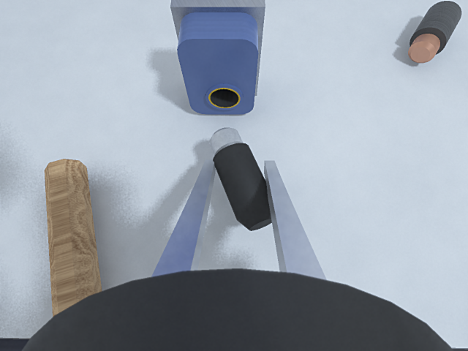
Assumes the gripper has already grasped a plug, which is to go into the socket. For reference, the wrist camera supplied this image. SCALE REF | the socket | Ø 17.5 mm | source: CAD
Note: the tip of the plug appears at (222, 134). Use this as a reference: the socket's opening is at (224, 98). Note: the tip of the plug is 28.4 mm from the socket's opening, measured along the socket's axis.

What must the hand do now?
Tilt the plug's rear end 22 degrees to the left and 3 degrees away from the viewer, pivoting on its tip. Move the plug 4.8 mm away from the viewer. Then push it straight in.
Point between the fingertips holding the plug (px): (239, 165)
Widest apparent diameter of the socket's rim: 29 px
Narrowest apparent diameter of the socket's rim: 18 px
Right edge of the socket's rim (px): (238, 99)
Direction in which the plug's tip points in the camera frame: [-0.37, -0.84, 0.39]
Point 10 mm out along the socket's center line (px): (223, 112)
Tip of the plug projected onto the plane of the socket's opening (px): (223, 93)
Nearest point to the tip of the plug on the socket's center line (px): (222, 138)
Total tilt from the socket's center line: 23 degrees
